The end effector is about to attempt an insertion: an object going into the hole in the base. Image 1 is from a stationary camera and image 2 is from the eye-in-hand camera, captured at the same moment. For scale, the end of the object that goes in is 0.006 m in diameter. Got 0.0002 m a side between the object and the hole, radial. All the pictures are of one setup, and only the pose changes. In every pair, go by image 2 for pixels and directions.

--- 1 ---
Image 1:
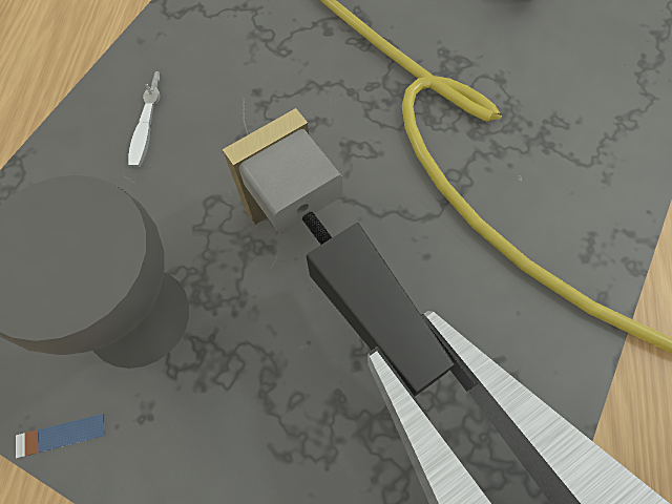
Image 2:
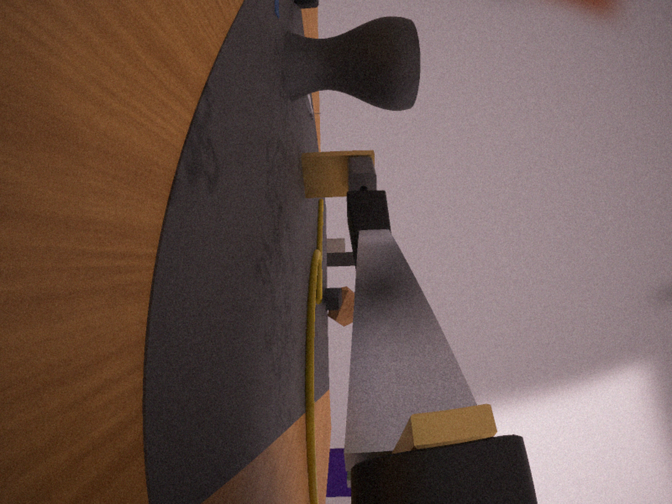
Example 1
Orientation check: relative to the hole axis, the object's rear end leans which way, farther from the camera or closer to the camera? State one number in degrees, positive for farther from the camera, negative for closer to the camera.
0
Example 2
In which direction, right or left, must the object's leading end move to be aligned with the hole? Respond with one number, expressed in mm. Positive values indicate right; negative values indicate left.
0
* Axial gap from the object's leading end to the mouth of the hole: 4 mm

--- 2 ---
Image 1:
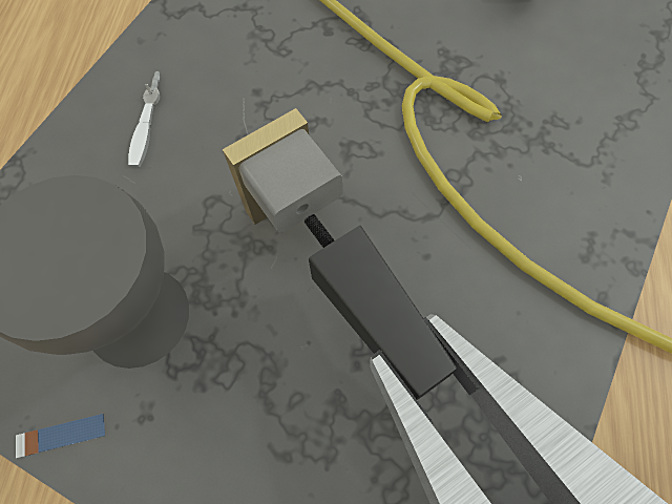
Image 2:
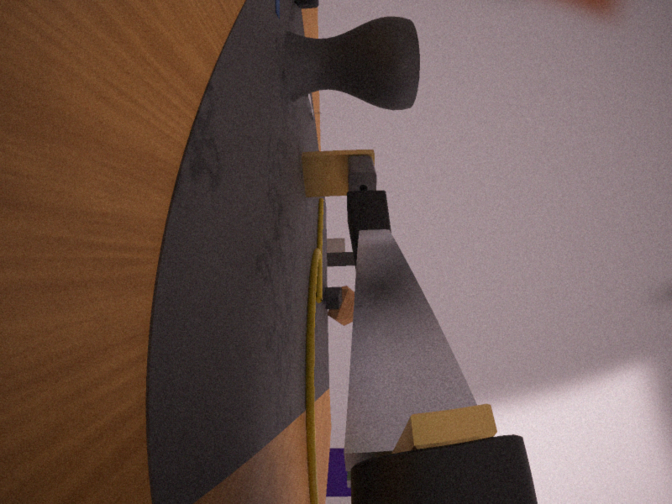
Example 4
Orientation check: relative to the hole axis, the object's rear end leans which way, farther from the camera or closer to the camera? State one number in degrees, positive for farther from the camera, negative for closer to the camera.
0
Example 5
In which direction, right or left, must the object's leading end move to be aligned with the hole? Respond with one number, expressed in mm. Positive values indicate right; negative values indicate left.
0
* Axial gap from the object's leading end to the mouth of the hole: 6 mm

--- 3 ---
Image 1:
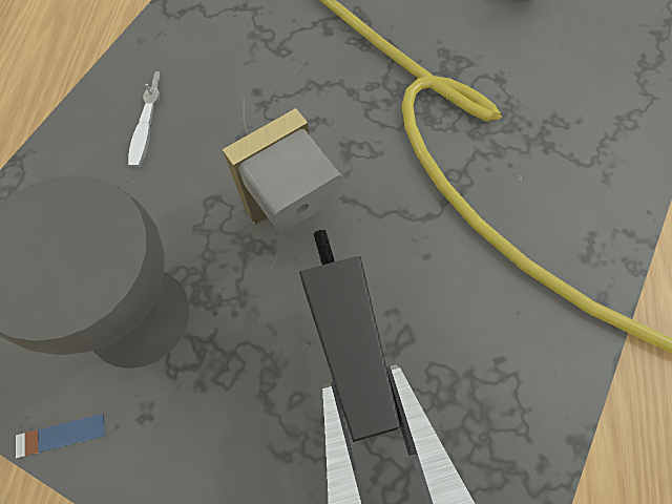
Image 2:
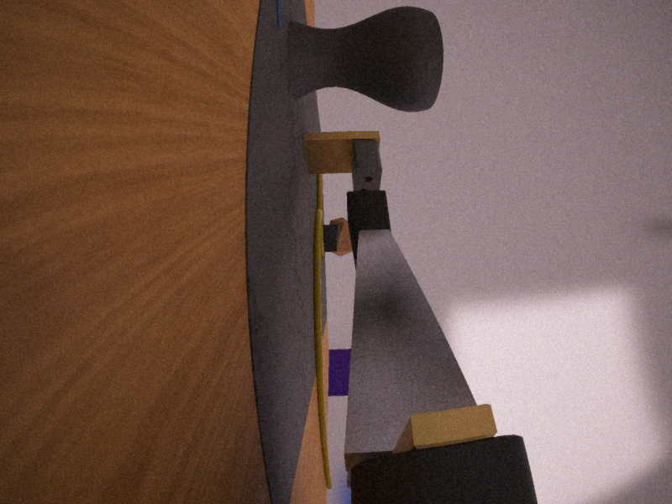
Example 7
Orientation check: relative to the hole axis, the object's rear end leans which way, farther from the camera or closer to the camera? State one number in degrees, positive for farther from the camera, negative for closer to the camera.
-20
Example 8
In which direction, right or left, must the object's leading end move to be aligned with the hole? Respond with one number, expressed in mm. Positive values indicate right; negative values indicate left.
4
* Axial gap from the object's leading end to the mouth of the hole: 12 mm
